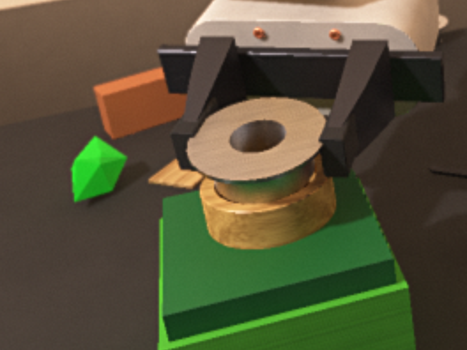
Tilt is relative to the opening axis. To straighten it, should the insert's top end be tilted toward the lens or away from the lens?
Away from the lens, 10 degrees.
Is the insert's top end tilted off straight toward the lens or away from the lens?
Toward the lens, 10 degrees.
